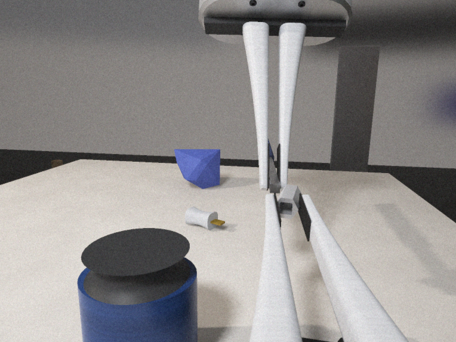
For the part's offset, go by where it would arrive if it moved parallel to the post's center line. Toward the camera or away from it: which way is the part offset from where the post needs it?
Away
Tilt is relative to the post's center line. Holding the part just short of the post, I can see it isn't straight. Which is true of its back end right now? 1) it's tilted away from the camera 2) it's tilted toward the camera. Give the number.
2
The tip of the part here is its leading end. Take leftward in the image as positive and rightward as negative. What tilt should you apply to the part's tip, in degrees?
13°
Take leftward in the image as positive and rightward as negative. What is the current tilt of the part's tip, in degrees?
-13°
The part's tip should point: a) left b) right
a
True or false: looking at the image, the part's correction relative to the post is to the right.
False
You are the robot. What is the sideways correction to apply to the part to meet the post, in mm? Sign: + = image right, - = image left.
-8.7 mm
